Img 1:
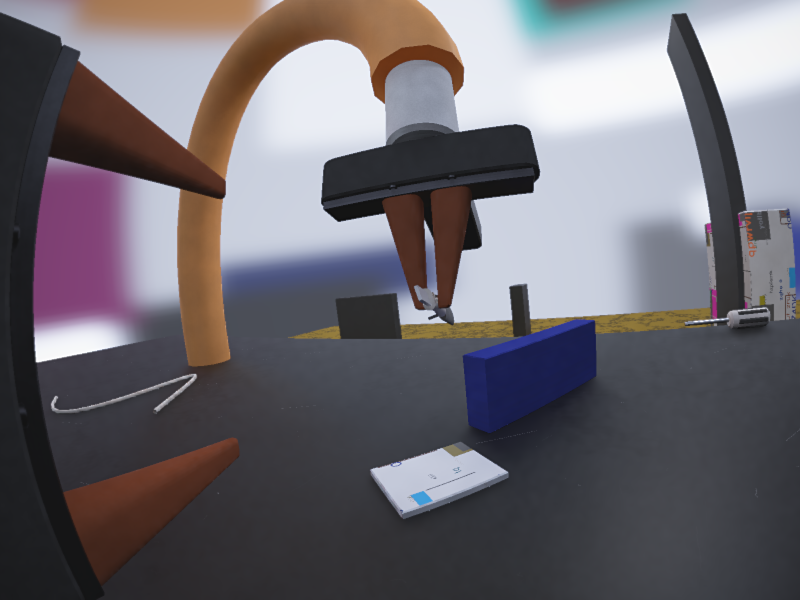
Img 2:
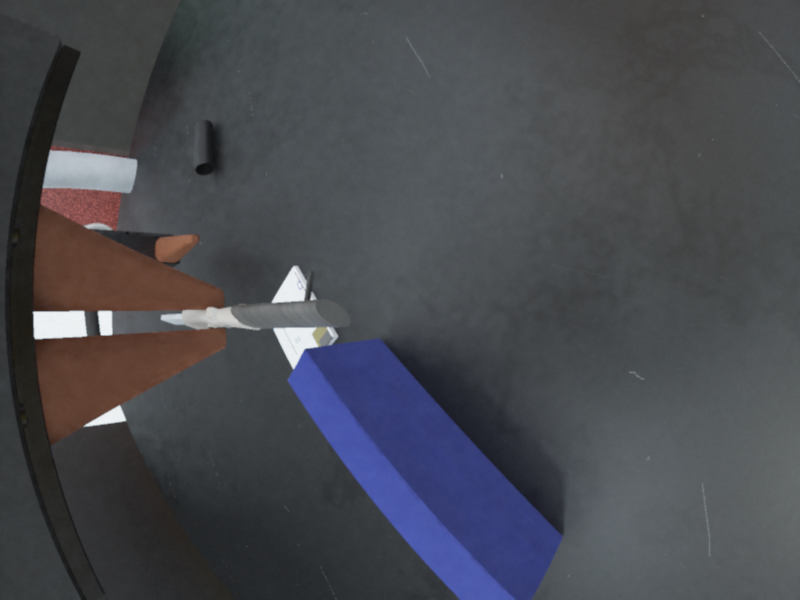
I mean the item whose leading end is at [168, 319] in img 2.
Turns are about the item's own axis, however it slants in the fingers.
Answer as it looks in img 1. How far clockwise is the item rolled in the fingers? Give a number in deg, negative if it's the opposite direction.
-17
